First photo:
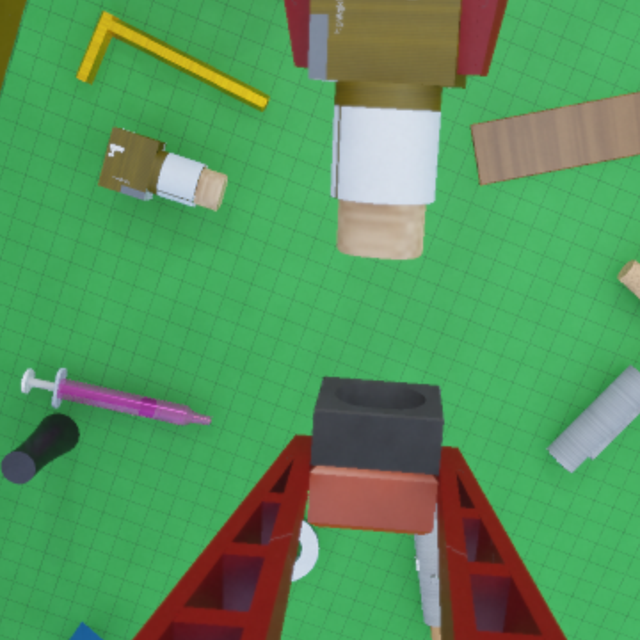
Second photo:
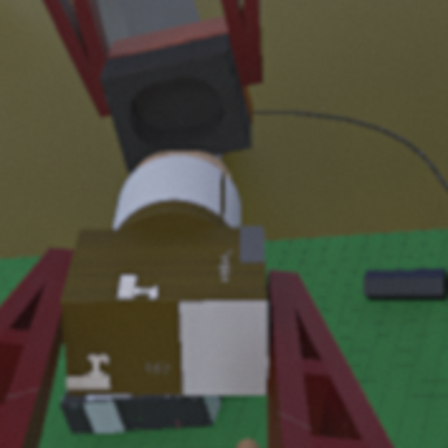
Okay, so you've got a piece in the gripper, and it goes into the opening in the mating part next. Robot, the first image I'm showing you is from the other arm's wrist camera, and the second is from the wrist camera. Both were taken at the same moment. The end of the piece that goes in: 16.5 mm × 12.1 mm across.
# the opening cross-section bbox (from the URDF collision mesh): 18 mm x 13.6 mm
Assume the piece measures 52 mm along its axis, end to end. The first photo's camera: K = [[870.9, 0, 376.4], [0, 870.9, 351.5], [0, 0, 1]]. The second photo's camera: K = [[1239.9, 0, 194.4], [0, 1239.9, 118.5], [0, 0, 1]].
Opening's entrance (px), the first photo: (380, 396)
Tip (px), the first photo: (379, 252)
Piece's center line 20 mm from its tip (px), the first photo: (385, 145)
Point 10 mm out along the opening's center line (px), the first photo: (384, 347)
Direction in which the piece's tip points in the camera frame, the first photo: [-0.05, 0.96, 0.28]
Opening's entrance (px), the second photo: (176, 113)
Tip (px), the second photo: (182, 183)
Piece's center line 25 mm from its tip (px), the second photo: (175, 253)
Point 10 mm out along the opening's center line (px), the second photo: (172, 133)
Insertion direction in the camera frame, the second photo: [0.05, -0.36, 0.93]
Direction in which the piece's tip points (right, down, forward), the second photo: [0.03, -0.36, 0.93]
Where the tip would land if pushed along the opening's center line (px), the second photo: (191, 123)
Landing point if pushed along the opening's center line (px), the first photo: (369, 391)
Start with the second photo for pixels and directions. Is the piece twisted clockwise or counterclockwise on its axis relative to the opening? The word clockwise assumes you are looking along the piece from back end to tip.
Clockwise
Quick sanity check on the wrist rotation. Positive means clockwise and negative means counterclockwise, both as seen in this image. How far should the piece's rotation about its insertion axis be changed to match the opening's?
-12°
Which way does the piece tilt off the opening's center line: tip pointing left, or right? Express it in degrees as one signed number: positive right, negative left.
-1
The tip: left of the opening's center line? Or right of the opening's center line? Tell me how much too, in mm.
3.1 mm right
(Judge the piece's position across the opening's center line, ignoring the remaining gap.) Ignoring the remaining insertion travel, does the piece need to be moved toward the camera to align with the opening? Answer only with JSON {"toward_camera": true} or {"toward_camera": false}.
{"toward_camera": true}
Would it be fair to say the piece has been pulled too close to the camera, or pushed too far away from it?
pushed
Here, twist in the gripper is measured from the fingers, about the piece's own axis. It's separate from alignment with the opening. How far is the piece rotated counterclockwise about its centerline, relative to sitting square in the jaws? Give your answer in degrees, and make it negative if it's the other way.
7
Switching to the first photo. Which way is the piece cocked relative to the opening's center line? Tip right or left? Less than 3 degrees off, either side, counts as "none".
none
